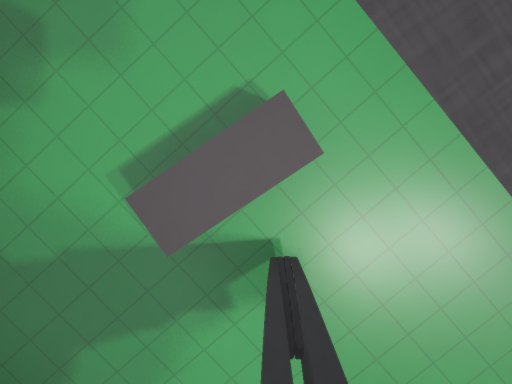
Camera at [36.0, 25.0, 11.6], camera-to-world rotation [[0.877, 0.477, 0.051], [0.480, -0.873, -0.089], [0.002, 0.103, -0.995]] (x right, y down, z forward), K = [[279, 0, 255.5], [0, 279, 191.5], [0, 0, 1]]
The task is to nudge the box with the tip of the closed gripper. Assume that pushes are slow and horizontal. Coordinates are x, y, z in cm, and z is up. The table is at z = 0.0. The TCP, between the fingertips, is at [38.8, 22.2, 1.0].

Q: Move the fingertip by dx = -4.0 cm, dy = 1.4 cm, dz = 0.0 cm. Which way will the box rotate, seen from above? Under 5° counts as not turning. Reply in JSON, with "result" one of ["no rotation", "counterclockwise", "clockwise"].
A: {"result": "clockwise"}

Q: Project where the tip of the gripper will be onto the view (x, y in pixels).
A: [208, 180]
